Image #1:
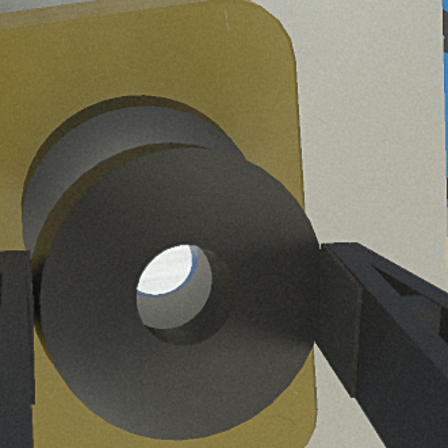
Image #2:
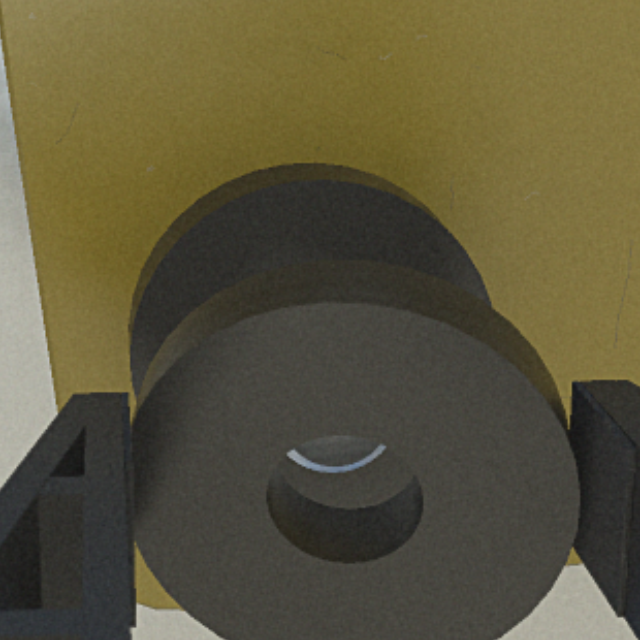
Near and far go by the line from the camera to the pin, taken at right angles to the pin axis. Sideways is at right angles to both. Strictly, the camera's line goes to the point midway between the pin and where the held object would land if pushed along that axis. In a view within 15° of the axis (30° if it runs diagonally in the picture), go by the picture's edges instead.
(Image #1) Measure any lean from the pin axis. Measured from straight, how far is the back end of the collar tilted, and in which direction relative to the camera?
6°, toward the camera
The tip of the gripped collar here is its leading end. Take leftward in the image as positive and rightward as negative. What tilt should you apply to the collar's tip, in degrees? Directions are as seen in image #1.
-13°
